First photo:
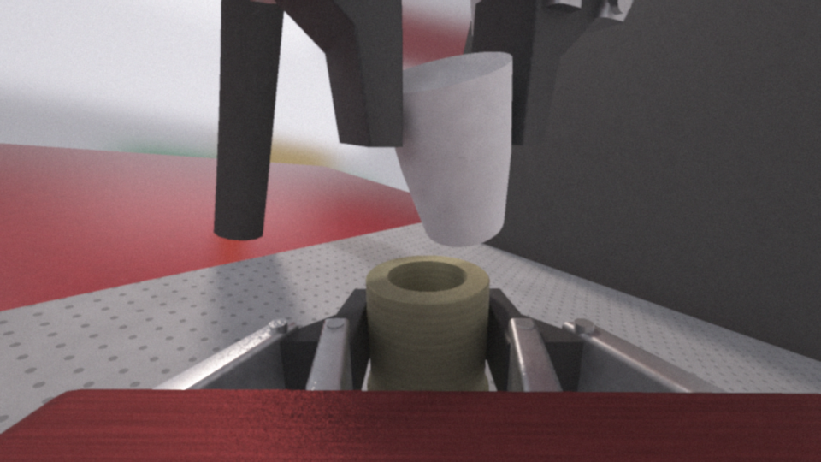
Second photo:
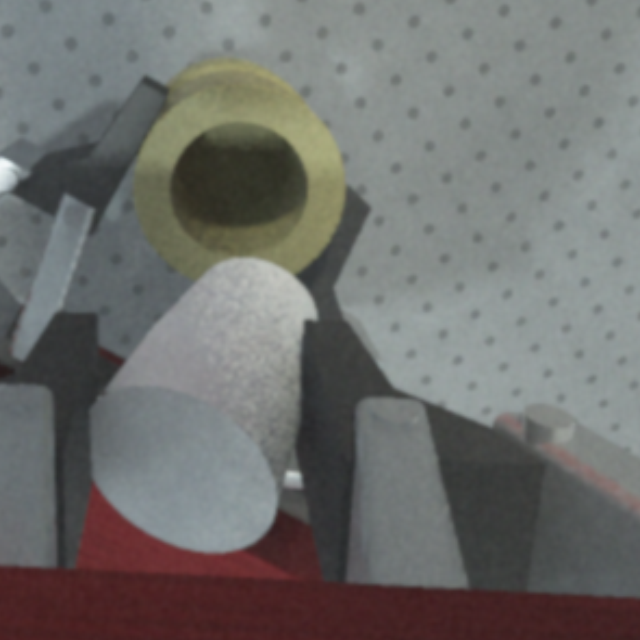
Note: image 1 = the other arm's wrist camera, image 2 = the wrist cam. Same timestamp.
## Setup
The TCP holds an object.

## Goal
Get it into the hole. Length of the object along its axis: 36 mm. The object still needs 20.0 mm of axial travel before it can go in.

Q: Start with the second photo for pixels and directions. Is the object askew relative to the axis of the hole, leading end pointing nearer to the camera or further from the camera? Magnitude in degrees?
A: Nearer, 9°
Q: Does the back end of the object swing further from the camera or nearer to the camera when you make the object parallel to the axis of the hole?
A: Nearer
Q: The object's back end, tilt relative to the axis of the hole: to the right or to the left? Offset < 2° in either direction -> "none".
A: Left
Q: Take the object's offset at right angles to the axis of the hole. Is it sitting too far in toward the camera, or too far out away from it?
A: Too far out away from it
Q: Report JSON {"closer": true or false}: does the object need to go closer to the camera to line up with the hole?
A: {"closer": true}
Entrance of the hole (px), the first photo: [427, 274]
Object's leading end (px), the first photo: [463, 221]
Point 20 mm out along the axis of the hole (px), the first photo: [426, 212]
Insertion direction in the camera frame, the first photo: [0.02, 0.97, 0.25]
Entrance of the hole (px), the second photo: [238, 190]
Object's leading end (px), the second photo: [254, 312]
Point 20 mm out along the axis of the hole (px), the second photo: [246, 217]
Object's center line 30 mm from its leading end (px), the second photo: [191, 438]
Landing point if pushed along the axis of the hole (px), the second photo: [246, 273]
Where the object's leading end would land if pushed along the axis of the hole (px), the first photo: [461, 292]
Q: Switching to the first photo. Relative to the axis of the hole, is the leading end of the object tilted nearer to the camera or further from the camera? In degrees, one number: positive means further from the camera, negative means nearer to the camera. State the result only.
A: 23
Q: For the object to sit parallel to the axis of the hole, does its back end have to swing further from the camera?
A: Yes
